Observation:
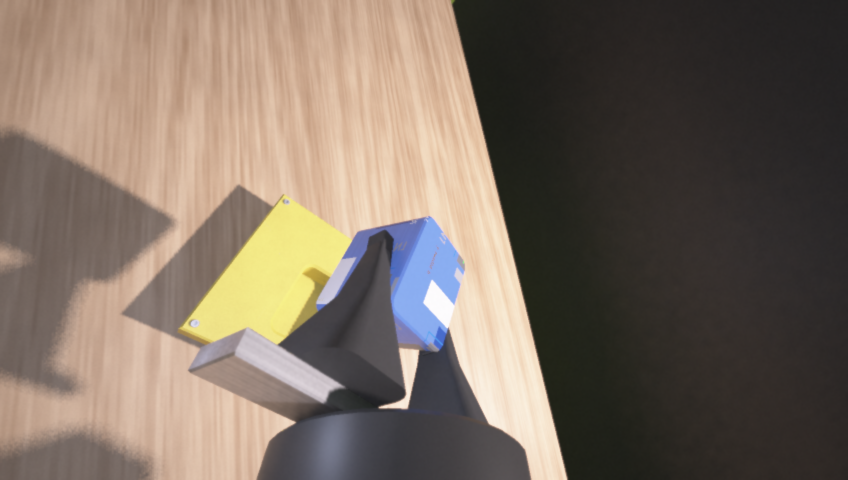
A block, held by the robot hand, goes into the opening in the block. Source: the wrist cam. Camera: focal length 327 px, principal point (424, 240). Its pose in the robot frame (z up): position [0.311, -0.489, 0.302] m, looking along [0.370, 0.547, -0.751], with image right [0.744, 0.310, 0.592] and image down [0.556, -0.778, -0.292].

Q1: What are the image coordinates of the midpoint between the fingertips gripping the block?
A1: (409, 269)
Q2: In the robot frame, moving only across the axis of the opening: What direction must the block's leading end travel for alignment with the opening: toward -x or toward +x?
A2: +x
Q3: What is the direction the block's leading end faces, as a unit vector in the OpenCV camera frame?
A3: [-0.80, 0.13, 0.59]
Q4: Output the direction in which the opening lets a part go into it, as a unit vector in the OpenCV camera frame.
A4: [-0.59, 0.29, 0.75]
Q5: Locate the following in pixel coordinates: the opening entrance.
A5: (315, 307)
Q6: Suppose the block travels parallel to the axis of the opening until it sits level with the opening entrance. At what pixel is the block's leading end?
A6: (306, 309)
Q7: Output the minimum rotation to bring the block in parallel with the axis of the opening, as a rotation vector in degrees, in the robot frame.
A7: [2, -18, 0]
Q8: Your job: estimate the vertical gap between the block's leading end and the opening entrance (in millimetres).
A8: 87.7
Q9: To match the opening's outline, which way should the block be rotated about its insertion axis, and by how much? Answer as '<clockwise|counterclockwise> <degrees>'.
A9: counterclockwise 2.3
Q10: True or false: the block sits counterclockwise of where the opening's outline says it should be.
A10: False.
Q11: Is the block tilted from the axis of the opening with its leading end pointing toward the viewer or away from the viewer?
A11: toward
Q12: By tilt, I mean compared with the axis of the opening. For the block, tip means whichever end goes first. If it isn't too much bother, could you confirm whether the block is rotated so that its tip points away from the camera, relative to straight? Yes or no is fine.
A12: No
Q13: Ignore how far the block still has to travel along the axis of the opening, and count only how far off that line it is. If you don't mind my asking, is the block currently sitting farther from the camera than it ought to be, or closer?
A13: closer
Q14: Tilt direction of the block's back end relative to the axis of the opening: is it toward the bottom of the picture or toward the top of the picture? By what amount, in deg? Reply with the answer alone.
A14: 12.7° down
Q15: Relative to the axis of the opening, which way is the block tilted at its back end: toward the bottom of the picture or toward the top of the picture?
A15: down
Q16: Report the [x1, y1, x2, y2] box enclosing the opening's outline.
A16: [269, 263, 354, 353]
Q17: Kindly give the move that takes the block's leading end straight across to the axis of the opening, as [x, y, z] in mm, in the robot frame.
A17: [5.1, 4.3, 0.0]
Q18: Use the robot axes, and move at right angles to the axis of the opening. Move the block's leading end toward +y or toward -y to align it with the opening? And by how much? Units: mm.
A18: 4.3 mm +y
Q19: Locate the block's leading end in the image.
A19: (362, 286)
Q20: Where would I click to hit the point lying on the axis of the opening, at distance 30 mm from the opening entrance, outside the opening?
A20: (331, 301)
